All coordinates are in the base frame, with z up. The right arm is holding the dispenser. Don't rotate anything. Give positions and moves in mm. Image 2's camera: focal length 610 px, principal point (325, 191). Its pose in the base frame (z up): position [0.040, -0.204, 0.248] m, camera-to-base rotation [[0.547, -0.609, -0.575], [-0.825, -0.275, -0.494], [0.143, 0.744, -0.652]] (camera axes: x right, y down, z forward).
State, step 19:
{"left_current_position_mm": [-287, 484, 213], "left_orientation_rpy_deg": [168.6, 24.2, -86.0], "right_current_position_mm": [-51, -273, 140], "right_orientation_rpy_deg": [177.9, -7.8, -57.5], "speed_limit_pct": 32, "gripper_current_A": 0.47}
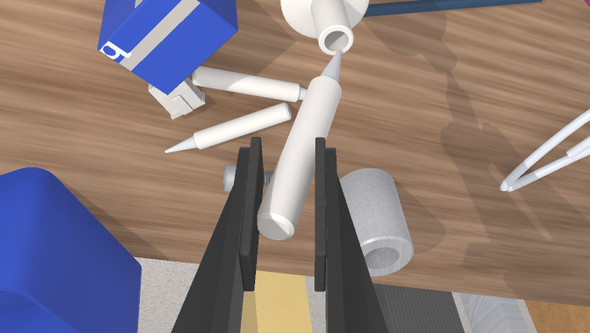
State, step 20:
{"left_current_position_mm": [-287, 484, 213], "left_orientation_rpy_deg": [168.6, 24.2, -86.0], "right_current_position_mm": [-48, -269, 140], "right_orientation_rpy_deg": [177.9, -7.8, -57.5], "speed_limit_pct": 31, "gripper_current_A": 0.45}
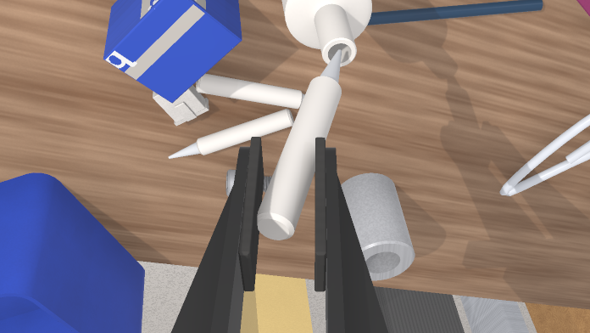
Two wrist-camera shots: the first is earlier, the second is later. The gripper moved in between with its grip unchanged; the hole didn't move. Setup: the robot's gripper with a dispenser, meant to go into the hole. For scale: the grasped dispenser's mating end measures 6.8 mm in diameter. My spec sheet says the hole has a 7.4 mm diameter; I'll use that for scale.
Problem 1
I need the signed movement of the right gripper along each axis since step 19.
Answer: [3, 4, 0]
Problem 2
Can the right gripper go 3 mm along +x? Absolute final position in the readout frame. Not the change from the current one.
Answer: [-45, -269, 140]
